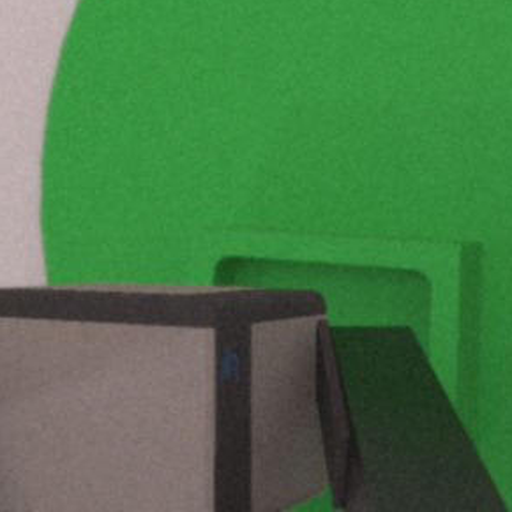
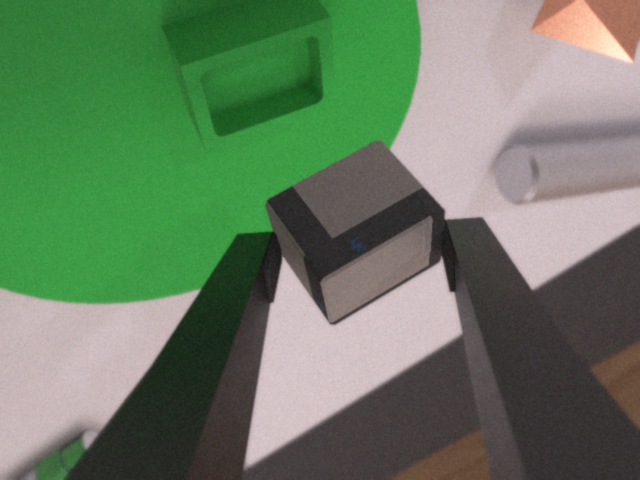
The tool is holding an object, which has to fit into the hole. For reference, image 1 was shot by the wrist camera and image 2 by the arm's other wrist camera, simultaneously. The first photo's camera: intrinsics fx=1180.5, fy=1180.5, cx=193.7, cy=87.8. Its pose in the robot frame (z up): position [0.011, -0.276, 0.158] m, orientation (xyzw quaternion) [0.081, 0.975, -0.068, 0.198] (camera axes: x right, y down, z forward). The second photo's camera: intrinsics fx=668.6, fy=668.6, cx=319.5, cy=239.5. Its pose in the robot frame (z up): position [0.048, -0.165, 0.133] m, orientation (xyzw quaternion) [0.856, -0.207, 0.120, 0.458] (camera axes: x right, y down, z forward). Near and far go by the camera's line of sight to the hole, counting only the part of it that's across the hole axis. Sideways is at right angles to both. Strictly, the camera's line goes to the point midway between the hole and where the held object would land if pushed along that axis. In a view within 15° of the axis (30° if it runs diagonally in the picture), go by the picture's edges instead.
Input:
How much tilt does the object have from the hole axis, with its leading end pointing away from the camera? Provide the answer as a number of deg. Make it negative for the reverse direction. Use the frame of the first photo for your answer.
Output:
-6.8

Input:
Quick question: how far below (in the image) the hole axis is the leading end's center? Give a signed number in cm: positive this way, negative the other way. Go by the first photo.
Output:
0.0

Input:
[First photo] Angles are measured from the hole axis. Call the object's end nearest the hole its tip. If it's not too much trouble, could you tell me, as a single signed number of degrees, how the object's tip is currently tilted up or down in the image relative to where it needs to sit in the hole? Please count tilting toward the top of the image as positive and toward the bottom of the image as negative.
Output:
-3.3°

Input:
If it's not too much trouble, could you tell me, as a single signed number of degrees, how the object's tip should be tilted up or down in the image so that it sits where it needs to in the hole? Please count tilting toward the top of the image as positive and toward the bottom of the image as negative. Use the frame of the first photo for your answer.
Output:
+3.3°

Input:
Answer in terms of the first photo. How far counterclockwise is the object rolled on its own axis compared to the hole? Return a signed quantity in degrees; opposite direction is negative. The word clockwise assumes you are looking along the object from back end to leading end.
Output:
3.1

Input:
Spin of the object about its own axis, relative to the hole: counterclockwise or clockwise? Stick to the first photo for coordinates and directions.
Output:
Counterclockwise
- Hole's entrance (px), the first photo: (315, 343)
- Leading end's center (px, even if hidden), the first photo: (203, 382)
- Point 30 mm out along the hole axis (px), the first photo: (218, 375)
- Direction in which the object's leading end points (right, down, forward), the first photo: [0.51, 0.11, 0.85]
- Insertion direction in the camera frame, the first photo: [0.40, 0.10, 0.91]
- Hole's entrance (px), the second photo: (265, 88)
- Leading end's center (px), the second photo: (327, 196)
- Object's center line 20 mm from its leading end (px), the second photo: (386, 270)
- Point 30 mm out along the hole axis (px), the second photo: (319, 182)
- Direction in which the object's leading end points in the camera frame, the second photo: [-0.51, -0.69, 0.52]
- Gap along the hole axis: 3.4 cm
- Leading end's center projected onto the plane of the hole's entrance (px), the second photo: (265, 87)
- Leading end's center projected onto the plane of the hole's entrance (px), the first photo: (315, 345)
